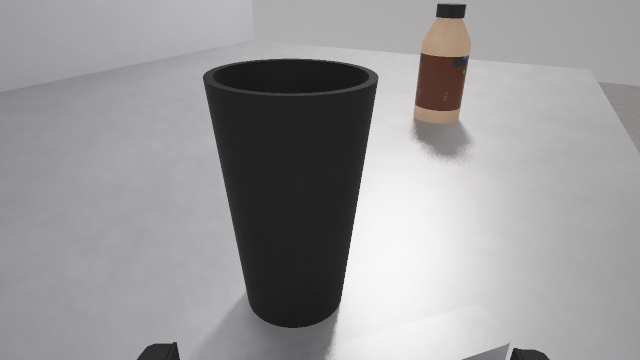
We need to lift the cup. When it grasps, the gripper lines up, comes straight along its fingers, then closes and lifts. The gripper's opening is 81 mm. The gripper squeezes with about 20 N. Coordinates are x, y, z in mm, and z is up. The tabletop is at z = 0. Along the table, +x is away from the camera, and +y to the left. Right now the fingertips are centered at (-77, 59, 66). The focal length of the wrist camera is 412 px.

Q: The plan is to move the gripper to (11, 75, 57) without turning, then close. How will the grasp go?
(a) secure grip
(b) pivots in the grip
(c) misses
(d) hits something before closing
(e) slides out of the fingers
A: a
